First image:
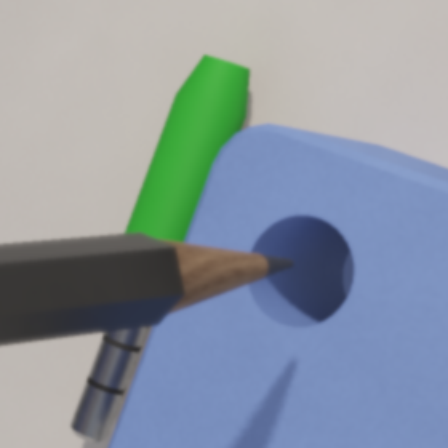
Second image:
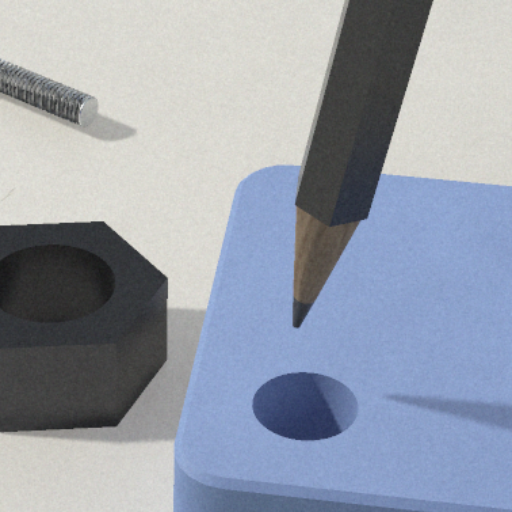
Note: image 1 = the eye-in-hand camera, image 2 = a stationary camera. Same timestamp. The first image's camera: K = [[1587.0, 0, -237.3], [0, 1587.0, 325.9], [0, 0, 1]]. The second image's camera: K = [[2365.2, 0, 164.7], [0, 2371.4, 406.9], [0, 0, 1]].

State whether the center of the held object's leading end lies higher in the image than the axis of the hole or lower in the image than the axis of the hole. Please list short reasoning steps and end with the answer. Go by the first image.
Leading end at (290, 263), hole at (299, 271)
Gap along the axis ≈ 11.2 mm
Pushed straight in, it lands at (329, 265)
Its miss has a component of 7.2 px up in the image
Scale that way ≈ 7.7 px/mm
Offset = 7.2 / 7.7 = 0.9 mm
Answer: higher
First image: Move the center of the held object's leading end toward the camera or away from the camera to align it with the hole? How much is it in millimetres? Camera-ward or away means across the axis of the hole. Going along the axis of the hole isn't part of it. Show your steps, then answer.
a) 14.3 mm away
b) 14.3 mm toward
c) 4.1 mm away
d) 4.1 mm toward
The first image: leading end at (290, 263), hole at (299, 271)
The second image: leading end at (296, 325), hole at (305, 405)
Let g be the gap along the axis, d the offset away from the first image's camera, and s the offset downward in the first image
s ≈ -0.9 mm
In the first image it looks 1.1 mm out along the axis: 0.43 g + 0.9 d = 1.1
In the second image it looks 10.9 mm out along the axis: 0.77 g - 0.62 d + 0.15 s = 10.9
Solving: g = 11.1 mm, d = -4.1 mm
Answer: c
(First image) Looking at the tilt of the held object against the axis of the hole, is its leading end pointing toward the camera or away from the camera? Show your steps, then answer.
If it were straight, the held object would be seen about 26° from end-on
It's seen about 38° from end-on
Its back end leans 38 - 26 = 12° away from the camera, so its leading end points toward the camera
Answer: toward
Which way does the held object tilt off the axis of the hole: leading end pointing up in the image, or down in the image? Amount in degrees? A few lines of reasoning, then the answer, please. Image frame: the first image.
Leading end at (290, 263)
30 mm back along its center line: (120, 281)
If it were straight, that would be at (166, 255)
The difference has a component of 28.9 px down in the image
At about 8.93 px/mm, that's 28.9 / 8.93 = 3.2 mm
Its back end leans asin(3.2 / 30) = 6° that way, so its leading end points up in the image
Answer: 6° up
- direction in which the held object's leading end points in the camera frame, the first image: [0.83, -0.09, 0.56]
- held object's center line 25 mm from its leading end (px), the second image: (332, 198)
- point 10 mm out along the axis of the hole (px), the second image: (308, 349)
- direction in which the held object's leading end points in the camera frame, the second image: [-0.14, 0.63, 0.77]
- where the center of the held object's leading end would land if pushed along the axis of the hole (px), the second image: (293, 388)
